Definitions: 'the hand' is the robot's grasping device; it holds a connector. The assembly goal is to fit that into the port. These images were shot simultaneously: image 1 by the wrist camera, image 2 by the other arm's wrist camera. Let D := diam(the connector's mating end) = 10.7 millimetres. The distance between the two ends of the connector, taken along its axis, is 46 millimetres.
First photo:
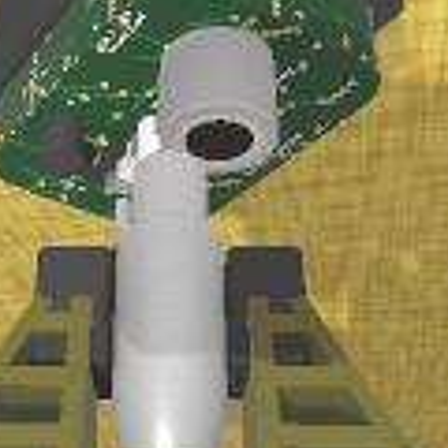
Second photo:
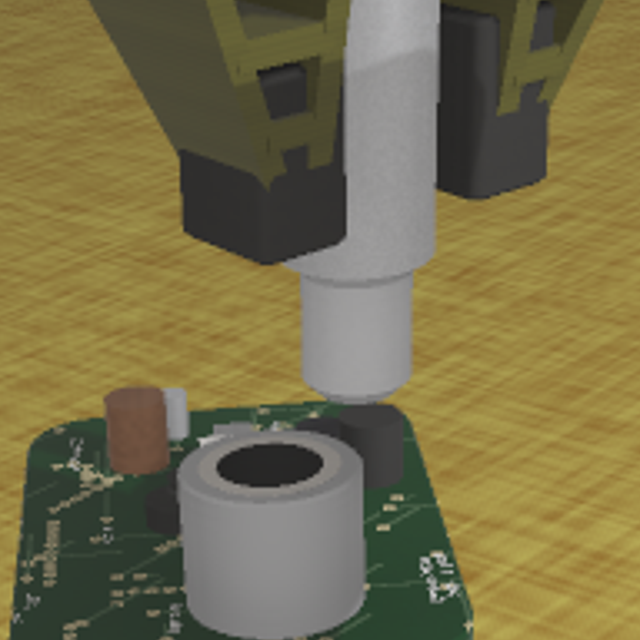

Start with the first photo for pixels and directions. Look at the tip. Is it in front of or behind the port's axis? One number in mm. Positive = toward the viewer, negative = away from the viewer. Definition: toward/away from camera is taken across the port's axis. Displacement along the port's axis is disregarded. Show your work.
The first photo: tip at [169, 163], port at [218, 141]
The second photo: tip at [356, 389], port at [269, 465]
Let g be the gap along the axis, d the offset away from the first photo's camera, and s the offset to the right in the first photo
s ≈ -7.5 mm
In the first photo it looks 2.9 mm out along the axis: 0.81 g + 0.58 d + 0.02 s = 2.9
In the second photo it looks 8.9 mm across the axis (right is positive): -0.63 d - 0.78 s = 8.9
Solving: g = 7.2 mm, d = -4.8 mm
Answer: 4.8
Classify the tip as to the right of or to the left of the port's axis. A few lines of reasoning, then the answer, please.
Tip at [169, 163], port at [218, 141]
Gap along the axis ≈ 7.3 mm
Pushed straight in, it lands at [169, 123]
Its miss has a component of 48.6 px to the left
Scale that way ≈ 6.5 px/mm
Offset = 48.6 / 6.5 = 7.5 mm
Answer: left
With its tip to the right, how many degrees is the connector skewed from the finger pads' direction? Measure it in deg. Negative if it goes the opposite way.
0
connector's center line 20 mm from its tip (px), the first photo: [169, 282]
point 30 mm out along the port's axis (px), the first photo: [224, 316]
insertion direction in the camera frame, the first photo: [0.01, -0.88, 0.47]
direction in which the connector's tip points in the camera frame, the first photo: [0.01, -0.87, 0.49]
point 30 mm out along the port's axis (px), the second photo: [256, 169]
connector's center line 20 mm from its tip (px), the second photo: [356, 190]
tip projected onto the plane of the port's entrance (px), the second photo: [357, 456]
